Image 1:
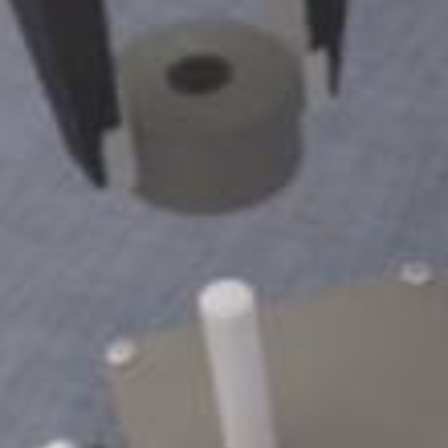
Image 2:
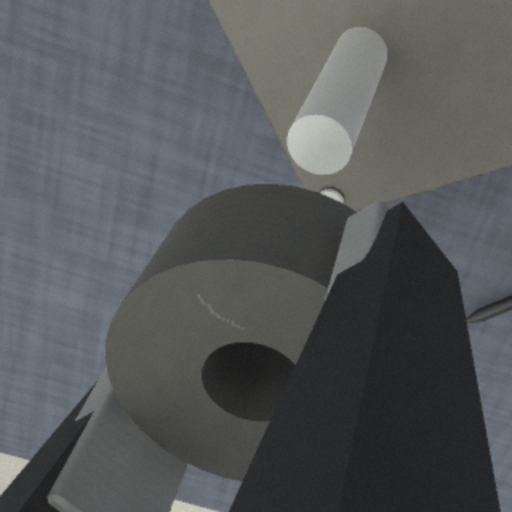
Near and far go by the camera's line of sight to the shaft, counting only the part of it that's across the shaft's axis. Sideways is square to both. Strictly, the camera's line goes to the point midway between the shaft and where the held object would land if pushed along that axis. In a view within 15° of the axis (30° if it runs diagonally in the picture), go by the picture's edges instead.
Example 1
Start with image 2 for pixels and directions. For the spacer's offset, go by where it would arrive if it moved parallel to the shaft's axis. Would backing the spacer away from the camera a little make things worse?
Yes

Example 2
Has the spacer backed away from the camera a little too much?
Yes

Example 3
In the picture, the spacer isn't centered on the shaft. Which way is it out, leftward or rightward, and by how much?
Rightward, 4.3 mm

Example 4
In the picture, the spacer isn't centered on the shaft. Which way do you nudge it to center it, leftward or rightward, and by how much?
Leftward, 4.3 mm

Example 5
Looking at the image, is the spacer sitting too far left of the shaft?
No
